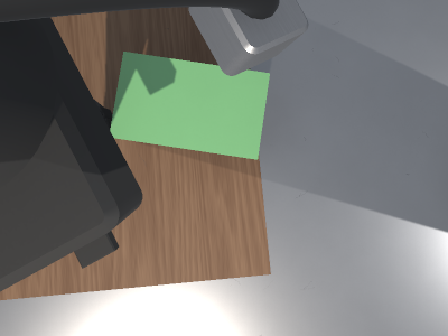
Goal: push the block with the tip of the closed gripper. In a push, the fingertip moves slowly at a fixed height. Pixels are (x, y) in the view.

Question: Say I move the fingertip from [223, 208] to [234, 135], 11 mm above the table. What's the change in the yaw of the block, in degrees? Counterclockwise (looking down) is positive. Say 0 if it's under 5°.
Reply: 28
